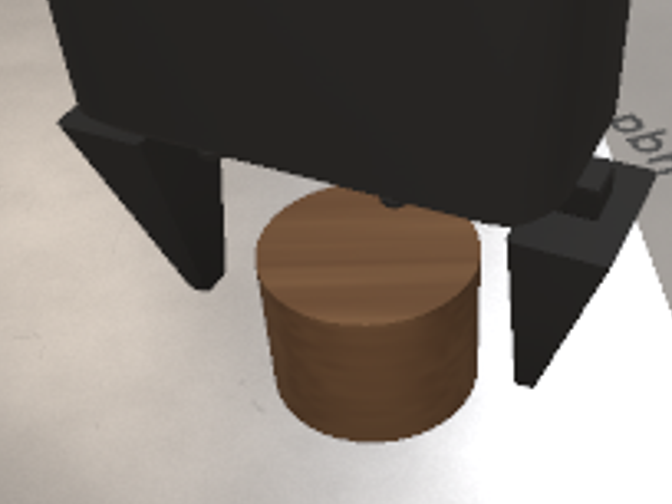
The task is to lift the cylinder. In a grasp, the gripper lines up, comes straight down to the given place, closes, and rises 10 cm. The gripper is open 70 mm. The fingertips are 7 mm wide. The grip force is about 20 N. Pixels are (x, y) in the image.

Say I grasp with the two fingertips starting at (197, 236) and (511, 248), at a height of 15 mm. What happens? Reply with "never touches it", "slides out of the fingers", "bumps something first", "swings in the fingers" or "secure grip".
slides out of the fingers
